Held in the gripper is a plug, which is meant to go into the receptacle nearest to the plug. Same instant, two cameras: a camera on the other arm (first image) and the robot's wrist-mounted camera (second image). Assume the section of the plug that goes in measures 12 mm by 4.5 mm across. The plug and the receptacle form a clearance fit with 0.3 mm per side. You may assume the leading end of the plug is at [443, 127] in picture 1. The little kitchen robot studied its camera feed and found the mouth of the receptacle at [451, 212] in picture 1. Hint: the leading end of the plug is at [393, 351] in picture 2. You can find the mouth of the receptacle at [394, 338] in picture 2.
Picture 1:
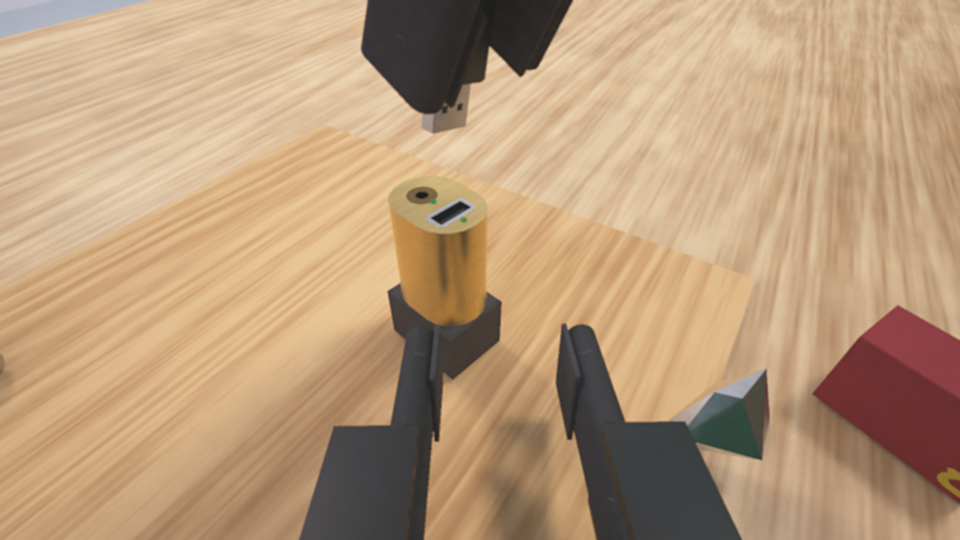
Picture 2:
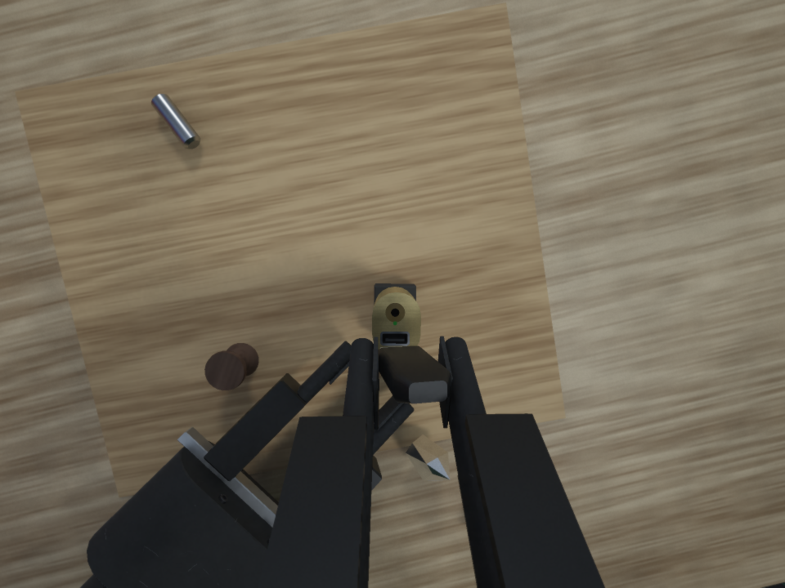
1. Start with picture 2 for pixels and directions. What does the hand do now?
Swing the plug's rear end 11° left, pivoting on its leading end. Shift the plug 1.1 mm right. Then push it straight in.

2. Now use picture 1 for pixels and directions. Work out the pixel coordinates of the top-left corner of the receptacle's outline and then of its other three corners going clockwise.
[429, 218], [460, 200], [472, 207], [441, 225]

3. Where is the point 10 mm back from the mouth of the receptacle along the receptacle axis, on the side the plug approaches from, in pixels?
[449, 183]

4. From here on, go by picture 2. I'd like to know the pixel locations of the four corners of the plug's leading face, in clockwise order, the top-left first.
[379, 347], [407, 345], [407, 355], [379, 357]

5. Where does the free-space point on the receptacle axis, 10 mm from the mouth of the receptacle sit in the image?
[395, 342]

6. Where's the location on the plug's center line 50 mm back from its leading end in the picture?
[427, 391]

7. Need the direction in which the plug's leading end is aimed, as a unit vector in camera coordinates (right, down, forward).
[-0.20, -0.09, 0.98]

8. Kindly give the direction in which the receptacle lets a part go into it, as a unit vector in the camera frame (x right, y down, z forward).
[-0.01, -0.09, 1.00]

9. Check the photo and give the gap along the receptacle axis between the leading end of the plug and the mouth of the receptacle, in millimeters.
27.3 mm

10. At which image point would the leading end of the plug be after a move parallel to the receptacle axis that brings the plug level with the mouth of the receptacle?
[392, 338]

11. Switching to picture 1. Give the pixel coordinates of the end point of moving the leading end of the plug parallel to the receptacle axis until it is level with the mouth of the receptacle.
[448, 214]
